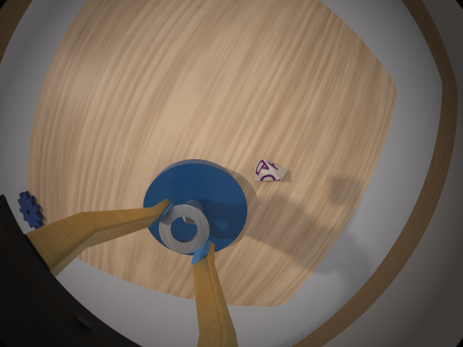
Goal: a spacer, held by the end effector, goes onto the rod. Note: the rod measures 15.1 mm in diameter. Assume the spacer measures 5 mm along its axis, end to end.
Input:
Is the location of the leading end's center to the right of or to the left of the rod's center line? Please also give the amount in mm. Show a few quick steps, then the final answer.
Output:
Leading end at (184, 228), rod at (192, 217)
Gap along the axis ≈ 10.3 mm
Pushed straight on, it lands at (185, 220)
Its miss has a component of 7.6 px to the left
Scale that way ≈ 1.42 px/mm
Offset = 7.6 / 1.42 = 5.4 mm
=> Left, 5.4 mm

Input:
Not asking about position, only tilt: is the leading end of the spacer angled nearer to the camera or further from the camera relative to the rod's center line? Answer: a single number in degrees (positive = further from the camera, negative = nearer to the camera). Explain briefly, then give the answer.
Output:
If it were straight, the spacer would be seen about 34° from end-on
It's seen about 12° from end-on
Its tail end leans 34 - 12 = 22° nearer to the camera, so its leading end points further from the camera
=> +22

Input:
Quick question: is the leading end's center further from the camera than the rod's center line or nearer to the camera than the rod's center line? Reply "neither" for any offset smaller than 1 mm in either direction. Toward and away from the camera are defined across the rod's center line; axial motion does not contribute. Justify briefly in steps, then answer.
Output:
Leading end at (184, 228), rod at (192, 217)
Gap along the axis ≈ 10.3 mm
Pushed straight on, it lands at (185, 220)
Its miss has a component of 3.0 px further from the camera
Scale that way ≈ 1.22 px/mm
Offset = 3.0 / 1.22 = 2.5 mm
=> Further

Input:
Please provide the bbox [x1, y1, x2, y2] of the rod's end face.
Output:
[185, 210, 200, 224]

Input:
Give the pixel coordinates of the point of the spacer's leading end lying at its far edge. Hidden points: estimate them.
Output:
(183, 250)

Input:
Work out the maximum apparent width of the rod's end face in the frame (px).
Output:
16 px

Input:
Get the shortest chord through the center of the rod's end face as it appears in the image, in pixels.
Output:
13 px

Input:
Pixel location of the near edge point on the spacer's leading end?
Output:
(185, 203)

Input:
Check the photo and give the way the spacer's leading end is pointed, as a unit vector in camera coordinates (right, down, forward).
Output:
[-0.22, 0.10, 0.97]

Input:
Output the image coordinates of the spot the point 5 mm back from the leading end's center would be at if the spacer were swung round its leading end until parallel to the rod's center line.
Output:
(183, 232)
